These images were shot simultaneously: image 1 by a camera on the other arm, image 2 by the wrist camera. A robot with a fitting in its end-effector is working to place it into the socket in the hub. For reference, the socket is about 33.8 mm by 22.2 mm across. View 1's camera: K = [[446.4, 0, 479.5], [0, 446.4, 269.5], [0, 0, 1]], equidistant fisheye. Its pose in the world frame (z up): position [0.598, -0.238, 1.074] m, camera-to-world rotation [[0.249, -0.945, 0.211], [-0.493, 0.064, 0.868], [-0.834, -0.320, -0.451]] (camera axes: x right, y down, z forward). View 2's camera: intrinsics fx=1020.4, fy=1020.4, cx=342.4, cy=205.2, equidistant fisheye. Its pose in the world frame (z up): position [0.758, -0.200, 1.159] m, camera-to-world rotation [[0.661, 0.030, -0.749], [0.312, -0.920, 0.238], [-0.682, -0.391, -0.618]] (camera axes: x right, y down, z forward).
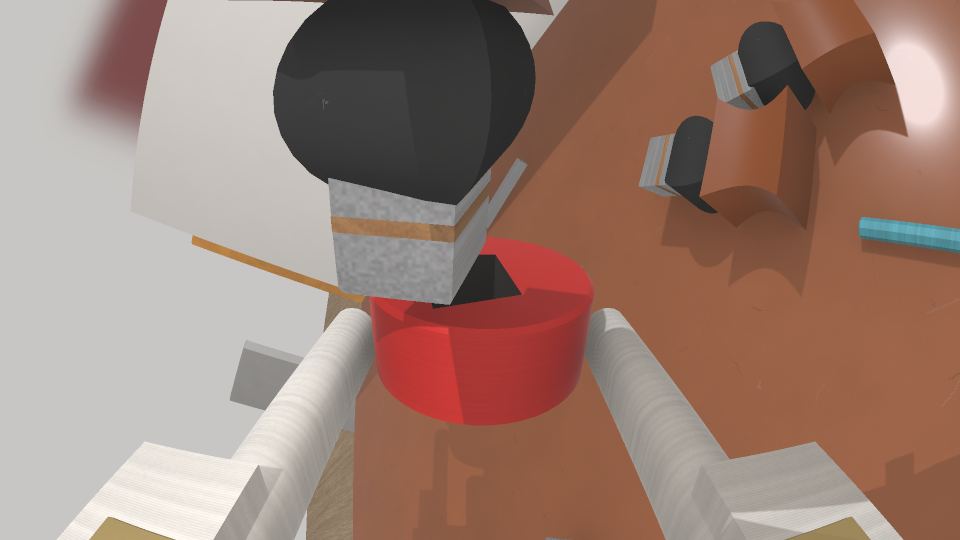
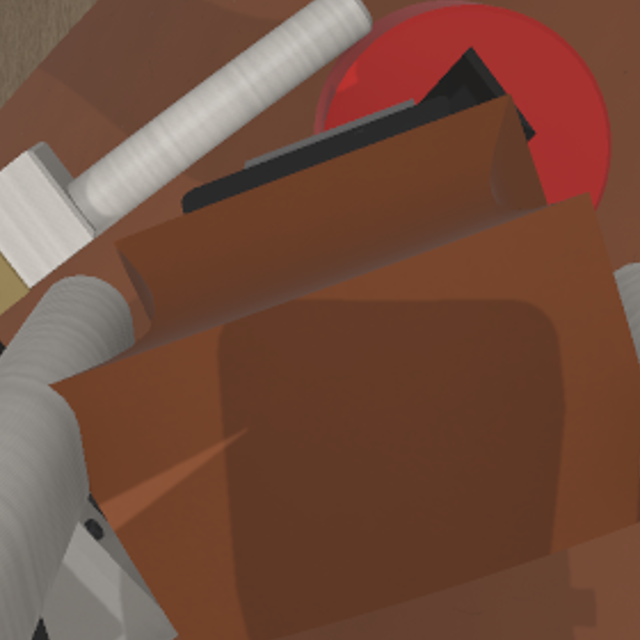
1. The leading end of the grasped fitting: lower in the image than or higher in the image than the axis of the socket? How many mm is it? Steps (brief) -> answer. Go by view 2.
Tip at (349, 179), socket at (453, 145)
Gap along the axis ≈ 11.3 mm
Pushed straight in, it lands at (344, 167)
Its miss has a component of 21.0 px down in the image
Scale that way ≈ 4.95 px/mm
Offset = 21.0 / 4.95 = 4.2 mm
Answer: Lower, 4.2 mm
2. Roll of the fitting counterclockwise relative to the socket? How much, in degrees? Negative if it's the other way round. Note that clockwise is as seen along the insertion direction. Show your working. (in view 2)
Across its tip, its midline runs from (274, 207) to (425, 151)
Matched to the socket, that would run from (295, 236) to (405, 121)
So it's rolled about 27° clockwise
Answer: -27
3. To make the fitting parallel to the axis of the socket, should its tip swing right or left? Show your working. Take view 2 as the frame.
Tip at (349, 179)
50 mm back along its center line: (357, 284)
If it were straight, that would be at (381, 254)
The difference has a component of 24.3 px left
At about 7.09 px/mm, that's 24.3 / 7.09 = 3.4 mm
Its tail end leans asin(3.4 / 50) = 4° that way, so its tip points right
Answer: Left
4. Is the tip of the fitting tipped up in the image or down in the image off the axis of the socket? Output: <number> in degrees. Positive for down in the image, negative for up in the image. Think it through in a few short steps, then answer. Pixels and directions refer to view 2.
Tip at (349, 179)
50 mm back along its center line: (357, 284)
If it were straight, that would be at (381, 254)
The difference has a component of 29.9 px down in the image
At about 6.81 px/mm, that's 29.9 / 6.81 = 4.4 mm
Its tail end leans asin(4.4 / 50) = 5° that way, so its tip points up in the image
Answer: -5
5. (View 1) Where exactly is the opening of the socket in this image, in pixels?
(466, 275)
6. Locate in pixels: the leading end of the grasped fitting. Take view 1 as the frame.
(421, 264)
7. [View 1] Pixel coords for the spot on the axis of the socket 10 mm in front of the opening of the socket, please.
(467, 239)
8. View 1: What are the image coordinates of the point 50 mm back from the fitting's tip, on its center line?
(426, 16)
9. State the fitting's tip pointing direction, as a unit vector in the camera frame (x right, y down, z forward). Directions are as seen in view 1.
[-0.06, 0.87, 0.50]
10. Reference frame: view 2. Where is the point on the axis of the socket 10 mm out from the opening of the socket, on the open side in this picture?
(463, 154)
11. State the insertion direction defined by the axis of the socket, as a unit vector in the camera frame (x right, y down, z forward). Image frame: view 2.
[-0.08, -0.23, 0.97]
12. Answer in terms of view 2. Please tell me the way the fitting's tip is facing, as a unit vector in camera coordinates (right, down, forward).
[-0.02, -0.32, 0.95]
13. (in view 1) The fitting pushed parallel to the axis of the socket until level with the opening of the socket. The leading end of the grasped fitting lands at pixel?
(423, 311)
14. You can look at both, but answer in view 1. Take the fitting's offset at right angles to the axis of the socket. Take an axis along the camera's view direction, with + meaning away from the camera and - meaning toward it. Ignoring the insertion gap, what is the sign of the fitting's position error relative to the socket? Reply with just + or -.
-
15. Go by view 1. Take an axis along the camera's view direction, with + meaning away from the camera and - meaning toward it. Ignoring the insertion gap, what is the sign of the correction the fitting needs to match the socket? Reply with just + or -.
+
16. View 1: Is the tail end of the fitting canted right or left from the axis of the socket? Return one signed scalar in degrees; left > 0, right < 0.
-1
